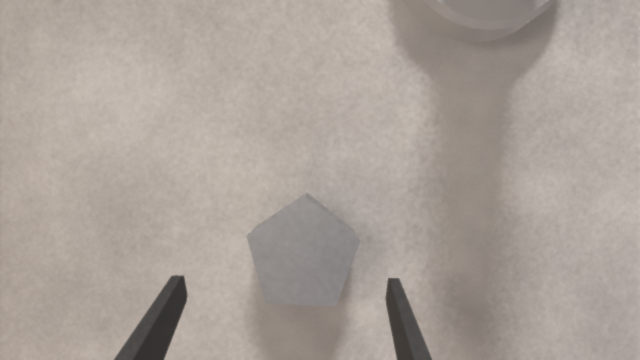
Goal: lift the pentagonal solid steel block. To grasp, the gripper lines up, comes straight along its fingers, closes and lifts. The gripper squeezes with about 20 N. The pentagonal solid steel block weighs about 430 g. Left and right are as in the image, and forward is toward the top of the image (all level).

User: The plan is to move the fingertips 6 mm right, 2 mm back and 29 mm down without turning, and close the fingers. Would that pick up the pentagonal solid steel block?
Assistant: No

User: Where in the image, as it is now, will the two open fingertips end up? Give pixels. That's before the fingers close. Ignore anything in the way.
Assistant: [221, 270] and [386, 272]

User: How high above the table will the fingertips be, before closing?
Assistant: 30 mm

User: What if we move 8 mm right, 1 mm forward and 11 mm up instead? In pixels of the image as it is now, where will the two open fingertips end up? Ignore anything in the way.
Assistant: [196, 293] and [415, 295]

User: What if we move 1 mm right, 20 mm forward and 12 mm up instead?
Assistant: [175, 238] and [397, 241]
